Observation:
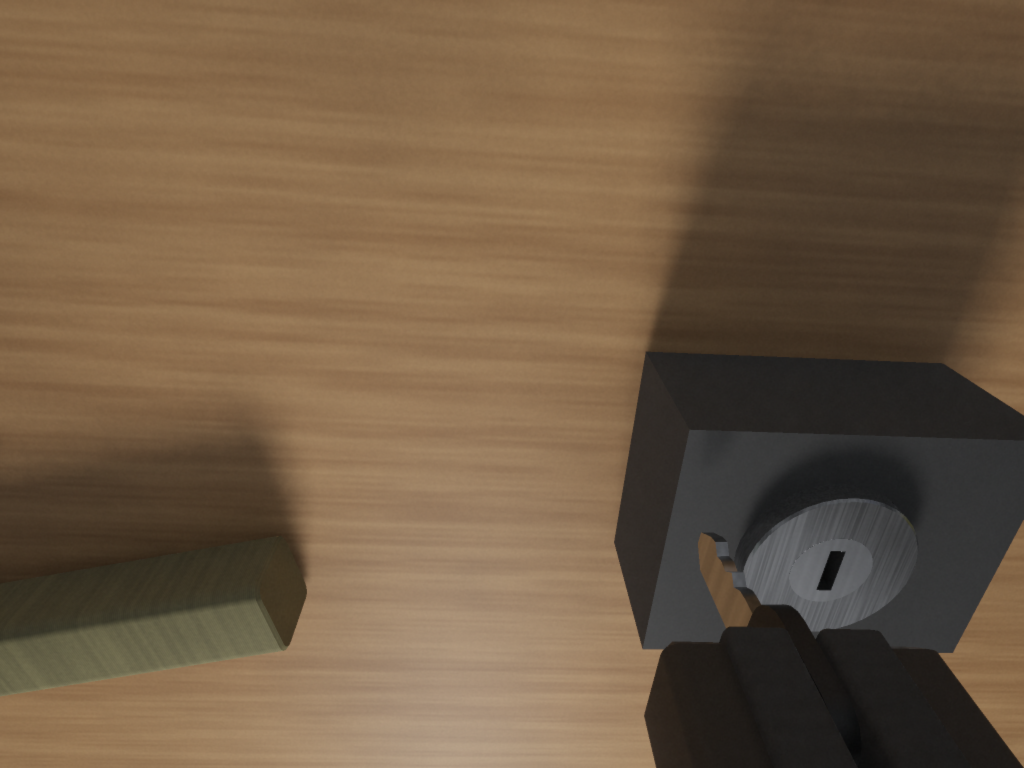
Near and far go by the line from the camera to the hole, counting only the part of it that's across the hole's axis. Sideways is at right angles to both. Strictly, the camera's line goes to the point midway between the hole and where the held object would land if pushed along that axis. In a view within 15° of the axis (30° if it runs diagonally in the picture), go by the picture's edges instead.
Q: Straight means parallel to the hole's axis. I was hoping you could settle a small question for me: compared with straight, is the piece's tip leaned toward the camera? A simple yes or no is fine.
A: Yes

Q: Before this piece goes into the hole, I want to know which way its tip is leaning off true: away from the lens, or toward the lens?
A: Toward the lens

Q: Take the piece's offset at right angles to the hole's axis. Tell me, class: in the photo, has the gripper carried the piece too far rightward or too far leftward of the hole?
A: It has carried it too far leftward.

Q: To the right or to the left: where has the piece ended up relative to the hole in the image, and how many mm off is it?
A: To the left, 15 mm

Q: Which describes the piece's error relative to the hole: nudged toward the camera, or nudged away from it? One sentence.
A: It's nudged toward the camera.
